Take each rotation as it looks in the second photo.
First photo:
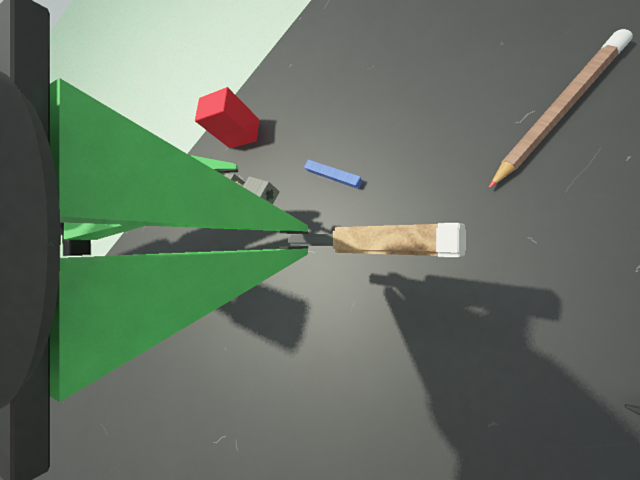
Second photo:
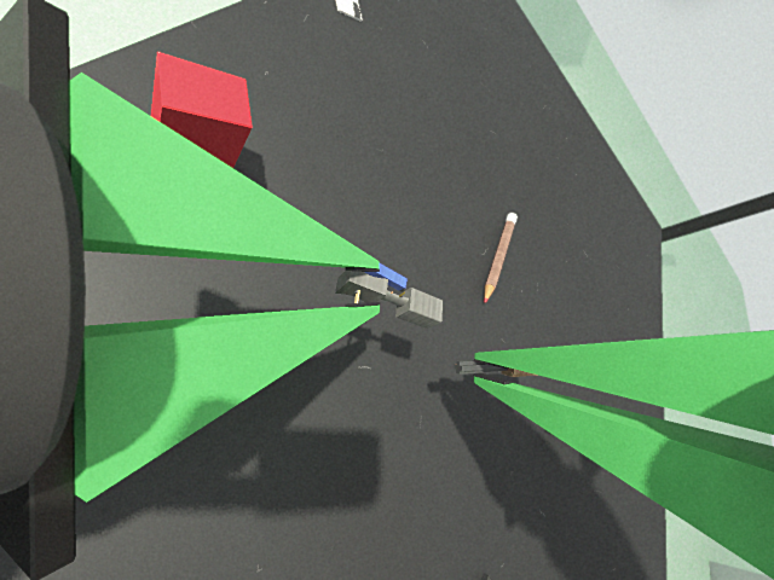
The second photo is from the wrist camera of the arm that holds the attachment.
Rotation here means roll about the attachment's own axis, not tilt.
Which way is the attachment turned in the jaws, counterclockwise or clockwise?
counterclockwise
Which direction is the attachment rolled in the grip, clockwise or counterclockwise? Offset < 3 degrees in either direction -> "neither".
counterclockwise
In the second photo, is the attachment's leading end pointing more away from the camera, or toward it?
away
